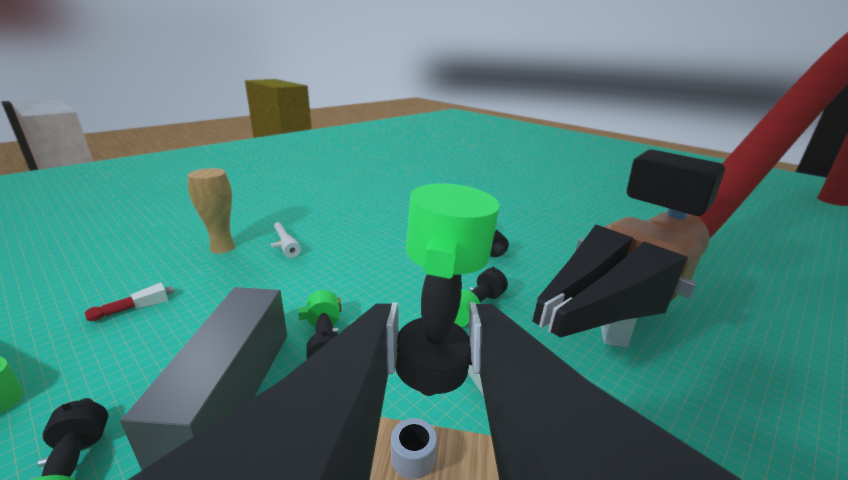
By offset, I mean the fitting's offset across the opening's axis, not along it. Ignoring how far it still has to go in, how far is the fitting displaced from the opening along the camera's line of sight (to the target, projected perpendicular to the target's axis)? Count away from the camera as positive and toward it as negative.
+1.8 mm
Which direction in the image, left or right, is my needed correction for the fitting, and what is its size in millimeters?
Left, 4.5 mm
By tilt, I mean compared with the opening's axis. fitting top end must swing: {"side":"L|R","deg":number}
{"side":"L","deg":3.7}
